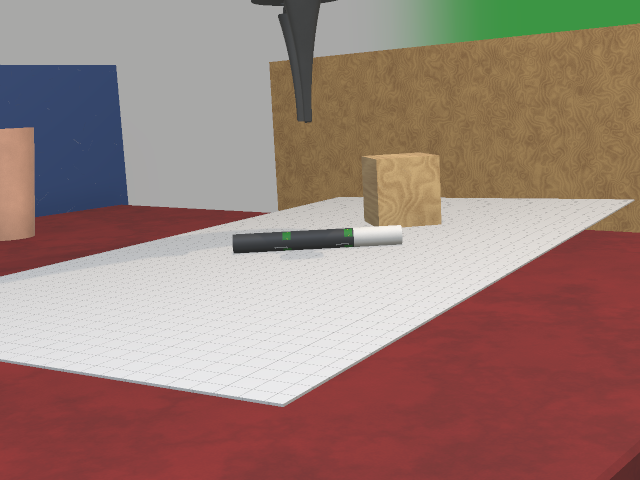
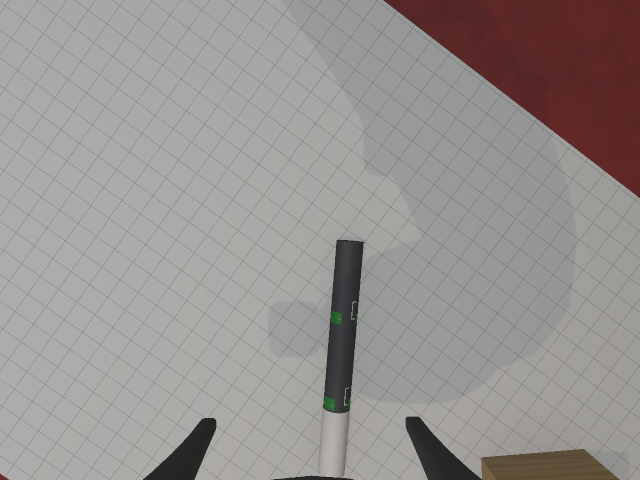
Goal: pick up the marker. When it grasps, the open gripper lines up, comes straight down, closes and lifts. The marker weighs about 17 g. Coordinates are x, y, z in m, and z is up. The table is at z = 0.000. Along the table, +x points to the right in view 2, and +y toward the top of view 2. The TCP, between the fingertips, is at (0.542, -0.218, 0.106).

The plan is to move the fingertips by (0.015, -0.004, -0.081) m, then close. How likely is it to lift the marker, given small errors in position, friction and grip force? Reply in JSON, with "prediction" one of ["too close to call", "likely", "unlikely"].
{"prediction": "unlikely"}
